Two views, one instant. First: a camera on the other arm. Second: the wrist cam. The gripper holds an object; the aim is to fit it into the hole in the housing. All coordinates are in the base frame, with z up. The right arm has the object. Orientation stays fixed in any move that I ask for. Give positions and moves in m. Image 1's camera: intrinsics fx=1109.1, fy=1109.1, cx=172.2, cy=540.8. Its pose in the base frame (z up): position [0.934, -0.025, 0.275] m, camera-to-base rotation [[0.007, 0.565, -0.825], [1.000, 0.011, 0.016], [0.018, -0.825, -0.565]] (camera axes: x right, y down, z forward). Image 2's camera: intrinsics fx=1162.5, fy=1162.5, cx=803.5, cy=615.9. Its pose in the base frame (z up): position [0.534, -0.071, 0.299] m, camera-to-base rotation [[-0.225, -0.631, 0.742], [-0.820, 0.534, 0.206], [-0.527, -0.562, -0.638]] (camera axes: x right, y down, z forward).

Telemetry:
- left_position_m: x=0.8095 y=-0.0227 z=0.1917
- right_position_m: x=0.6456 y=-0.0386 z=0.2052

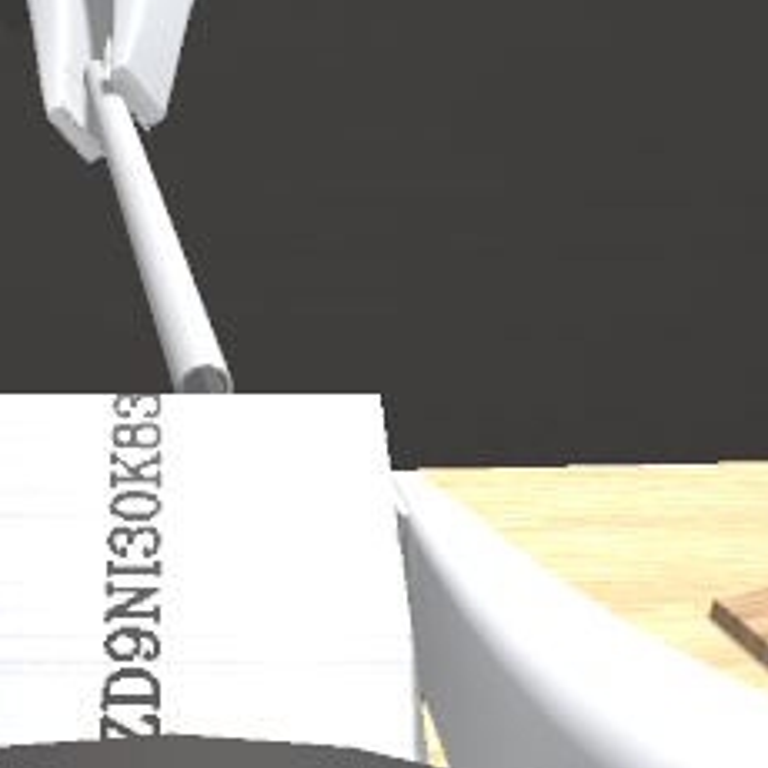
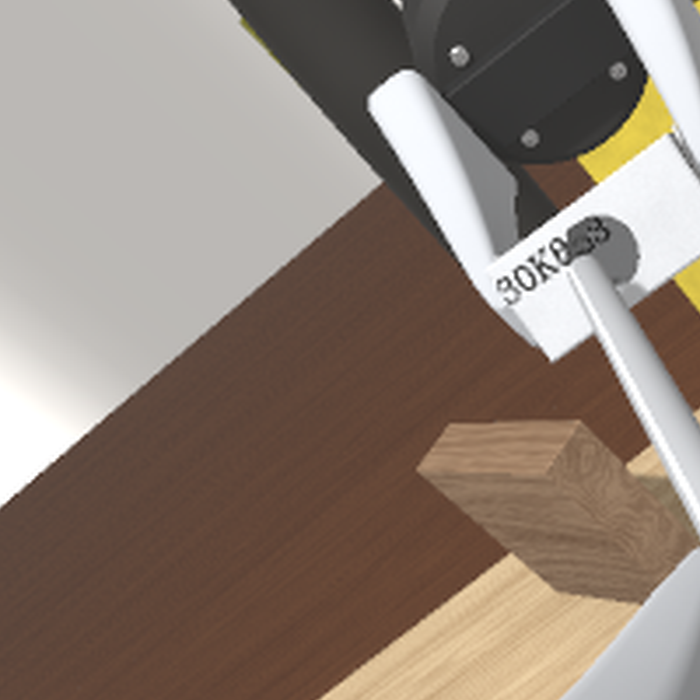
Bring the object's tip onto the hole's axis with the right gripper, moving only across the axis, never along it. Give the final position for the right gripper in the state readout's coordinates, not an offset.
x=0.6462 y=-0.0421 z=0.2067
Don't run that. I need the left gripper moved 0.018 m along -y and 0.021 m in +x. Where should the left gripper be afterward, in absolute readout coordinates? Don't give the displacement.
x=0.8305 y=-0.0407 z=0.1917
